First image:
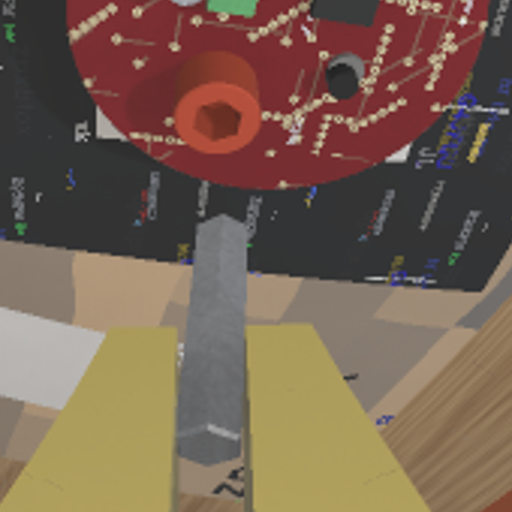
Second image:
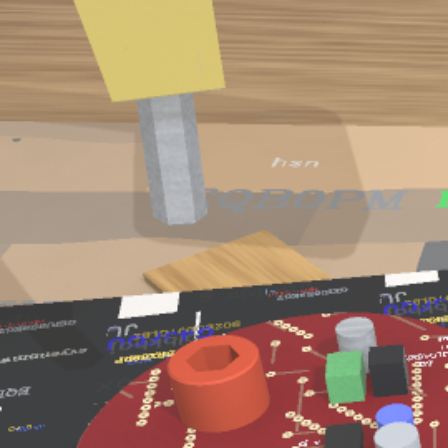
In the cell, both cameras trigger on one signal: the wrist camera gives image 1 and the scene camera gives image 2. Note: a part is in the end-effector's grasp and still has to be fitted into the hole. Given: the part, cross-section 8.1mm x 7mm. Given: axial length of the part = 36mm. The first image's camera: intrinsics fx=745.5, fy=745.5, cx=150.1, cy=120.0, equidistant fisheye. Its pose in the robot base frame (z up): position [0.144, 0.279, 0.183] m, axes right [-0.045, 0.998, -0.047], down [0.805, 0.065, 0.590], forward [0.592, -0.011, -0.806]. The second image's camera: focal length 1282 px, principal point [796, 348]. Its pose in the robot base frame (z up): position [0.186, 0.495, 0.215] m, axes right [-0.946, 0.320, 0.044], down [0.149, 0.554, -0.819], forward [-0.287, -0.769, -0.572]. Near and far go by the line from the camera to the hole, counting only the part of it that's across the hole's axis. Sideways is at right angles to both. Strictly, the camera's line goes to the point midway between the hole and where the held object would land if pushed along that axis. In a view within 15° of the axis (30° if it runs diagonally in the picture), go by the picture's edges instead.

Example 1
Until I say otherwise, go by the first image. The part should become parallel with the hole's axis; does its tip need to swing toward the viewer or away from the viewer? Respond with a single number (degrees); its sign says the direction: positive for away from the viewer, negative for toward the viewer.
-6

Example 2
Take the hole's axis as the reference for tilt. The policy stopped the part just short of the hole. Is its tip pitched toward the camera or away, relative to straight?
Its tip is pitched away from the camera.

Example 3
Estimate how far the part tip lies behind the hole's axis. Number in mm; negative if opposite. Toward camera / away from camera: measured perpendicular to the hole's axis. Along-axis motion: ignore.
-1

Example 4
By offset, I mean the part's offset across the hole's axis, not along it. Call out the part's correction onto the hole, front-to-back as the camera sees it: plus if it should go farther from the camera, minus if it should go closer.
+1 mm

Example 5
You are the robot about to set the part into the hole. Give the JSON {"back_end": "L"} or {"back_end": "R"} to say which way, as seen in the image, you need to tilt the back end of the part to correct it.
{"back_end": "R"}

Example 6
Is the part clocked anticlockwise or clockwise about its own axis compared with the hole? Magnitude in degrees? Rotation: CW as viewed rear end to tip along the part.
anticlockwise, 11°

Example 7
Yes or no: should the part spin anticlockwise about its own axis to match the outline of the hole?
no
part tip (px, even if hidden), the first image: [222, 234]
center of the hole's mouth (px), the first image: [217, 121]
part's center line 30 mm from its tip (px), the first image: [210, 402]
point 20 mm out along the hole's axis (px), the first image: [220, 200]
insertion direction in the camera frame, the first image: [0.05, -0.59, 0.81]
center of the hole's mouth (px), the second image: [212, 358]
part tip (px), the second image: [181, 217]
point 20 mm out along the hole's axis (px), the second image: [186, 260]
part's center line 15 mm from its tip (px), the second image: [169, 130]
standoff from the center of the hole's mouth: 28 mm
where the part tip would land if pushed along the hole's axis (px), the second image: [217, 357]
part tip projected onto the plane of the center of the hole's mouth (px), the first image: [218, 117]
